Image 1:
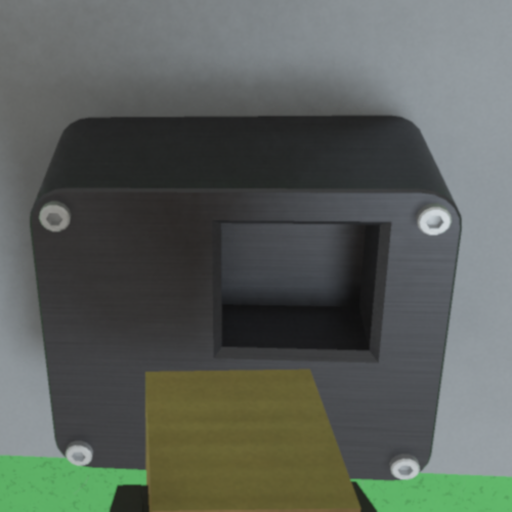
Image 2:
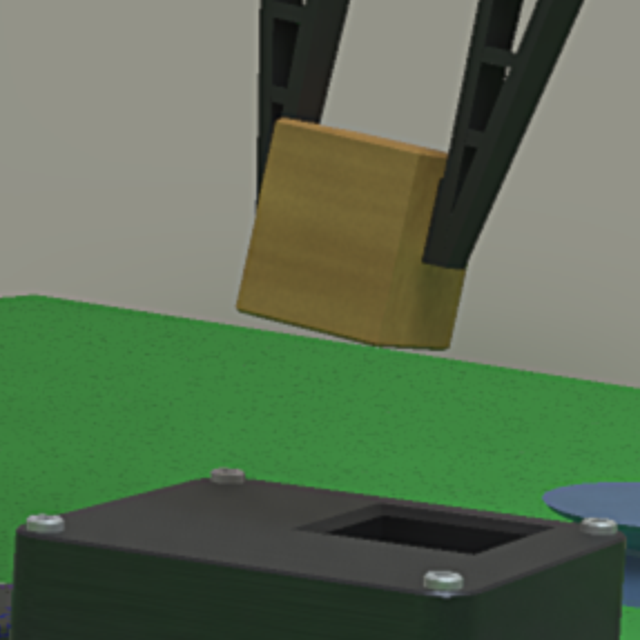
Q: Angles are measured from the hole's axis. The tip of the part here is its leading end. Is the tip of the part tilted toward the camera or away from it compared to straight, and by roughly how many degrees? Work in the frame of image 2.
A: Toward the camera, 3°

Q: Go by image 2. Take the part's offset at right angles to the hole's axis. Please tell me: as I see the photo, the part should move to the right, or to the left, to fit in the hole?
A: To the right

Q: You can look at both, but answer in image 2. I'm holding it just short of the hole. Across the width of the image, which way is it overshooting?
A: To the left.

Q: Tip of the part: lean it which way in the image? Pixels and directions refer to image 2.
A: Right
